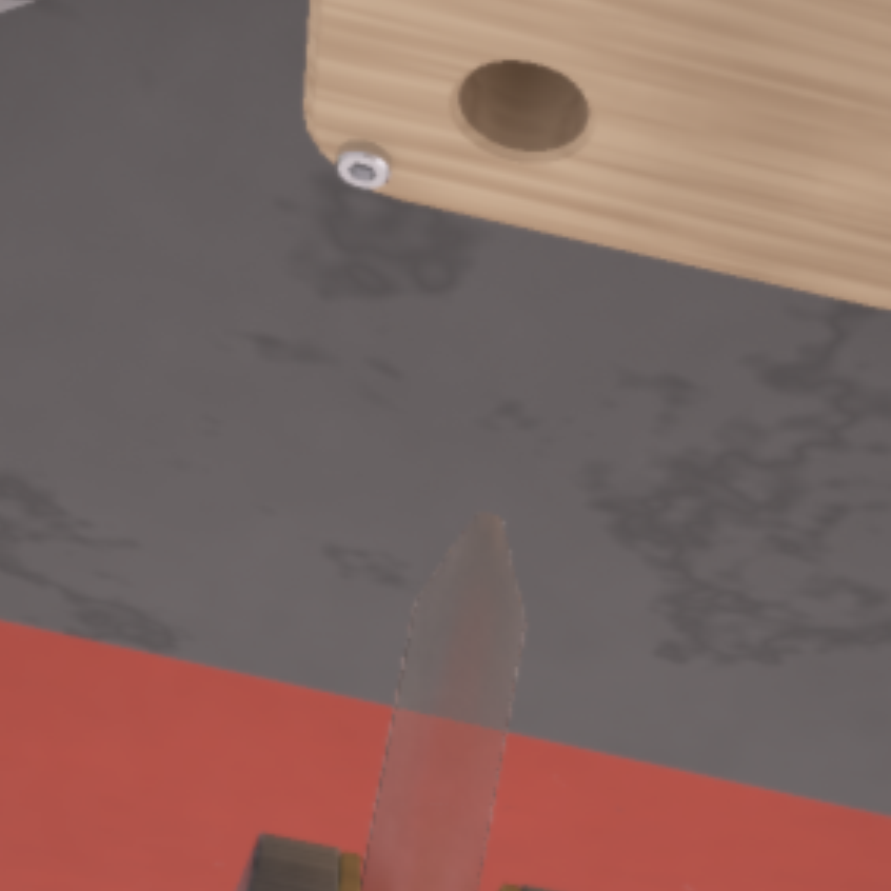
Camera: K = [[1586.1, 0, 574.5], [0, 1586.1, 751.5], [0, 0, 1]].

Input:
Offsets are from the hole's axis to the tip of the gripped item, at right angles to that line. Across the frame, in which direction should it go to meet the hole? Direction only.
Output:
left

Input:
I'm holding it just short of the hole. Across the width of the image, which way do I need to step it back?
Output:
To the left.

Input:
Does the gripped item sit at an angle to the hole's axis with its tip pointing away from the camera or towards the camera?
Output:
towards

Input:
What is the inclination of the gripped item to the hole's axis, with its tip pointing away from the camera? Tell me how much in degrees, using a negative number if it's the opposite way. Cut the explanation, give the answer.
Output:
-7

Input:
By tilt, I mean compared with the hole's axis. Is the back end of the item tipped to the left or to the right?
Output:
left
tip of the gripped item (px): (488, 517)
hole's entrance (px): (522, 114)
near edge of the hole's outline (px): (528, 68)
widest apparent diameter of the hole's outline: 132 px
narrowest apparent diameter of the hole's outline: 88 px
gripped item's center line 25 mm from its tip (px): (425, 852)
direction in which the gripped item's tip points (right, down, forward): [0.17, -0.97, 0.19]

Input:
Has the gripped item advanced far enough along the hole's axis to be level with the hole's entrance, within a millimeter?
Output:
no
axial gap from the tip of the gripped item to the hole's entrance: 35.3 mm
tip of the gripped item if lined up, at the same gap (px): (461, 512)
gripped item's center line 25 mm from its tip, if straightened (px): (440, 847)
